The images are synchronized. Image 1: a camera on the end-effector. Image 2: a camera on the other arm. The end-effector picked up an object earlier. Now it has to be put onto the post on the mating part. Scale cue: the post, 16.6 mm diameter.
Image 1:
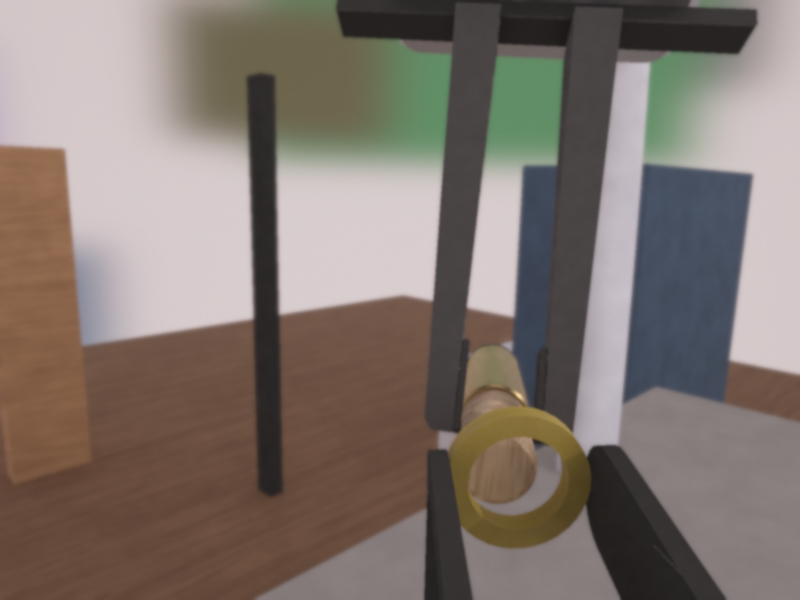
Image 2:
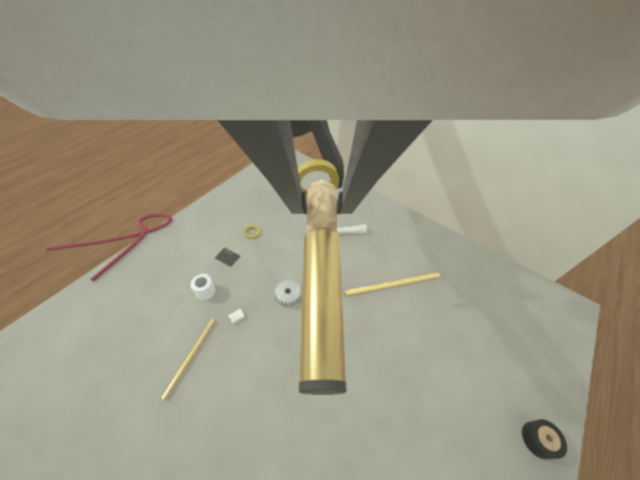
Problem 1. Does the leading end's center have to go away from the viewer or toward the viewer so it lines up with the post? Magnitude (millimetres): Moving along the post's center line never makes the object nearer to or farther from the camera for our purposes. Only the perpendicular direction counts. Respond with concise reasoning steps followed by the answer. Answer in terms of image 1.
Image 1: leading end at [513, 471], post at [496, 467]
Image 2: leading end at [316, 184], post at [321, 188]
Let g be the gap along the axis, d the offset away from image 1's camera, and s the offset to the right in image 1
s ≈ 3.3 mm
In image 1 it looks 0.7 mm out along the axis: 0.34 g + 0.94 d - 0.04 s = 0.7
In image 2 it looks 2.8 mm out along the axis: 0.75 g - 0.65 d + 0.13 s = 2.8
Solving: g = 3.0 mm, d = -0.2 mm
Final answer: 0.2 mm away

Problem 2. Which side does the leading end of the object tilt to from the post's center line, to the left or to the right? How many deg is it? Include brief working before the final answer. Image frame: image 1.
Leading end at [513, 471]
10 mm back along its center line: [524, 498]
If it were straight, that would be at [515, 491]
The difference has a component of 8.3 px to the right
At about 5.64 px/mm, that's 8.3 / 5.64 = 1.5 mm
Its tail end leans asin(1.5 / 10) = 9° that way, so its leading end points to the left
Final answer: 9° left

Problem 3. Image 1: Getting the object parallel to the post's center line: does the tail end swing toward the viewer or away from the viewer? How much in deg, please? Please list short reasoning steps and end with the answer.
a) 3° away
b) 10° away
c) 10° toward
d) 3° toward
If it were straight, the object would be seen about 20° from end-on
It's seen about 30° from end-on
Its tail end leans 30 - 20 = 10° away from the viewer, so its leading end points toward the viewer
Final answer: c

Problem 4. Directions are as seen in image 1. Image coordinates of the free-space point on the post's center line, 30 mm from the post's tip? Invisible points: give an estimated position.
[498, 536]

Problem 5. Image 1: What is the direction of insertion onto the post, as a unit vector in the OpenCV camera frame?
[0.15, -0.07, 0.99]

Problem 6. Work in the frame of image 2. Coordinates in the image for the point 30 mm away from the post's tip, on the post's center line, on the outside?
[321, 153]

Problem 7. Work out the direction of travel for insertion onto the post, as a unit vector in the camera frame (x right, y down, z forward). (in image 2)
[0.00, 0.85, -0.53]

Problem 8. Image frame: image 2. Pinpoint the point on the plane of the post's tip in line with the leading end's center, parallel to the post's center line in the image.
[316, 187]

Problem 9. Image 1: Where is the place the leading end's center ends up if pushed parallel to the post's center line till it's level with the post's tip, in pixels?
[512, 465]
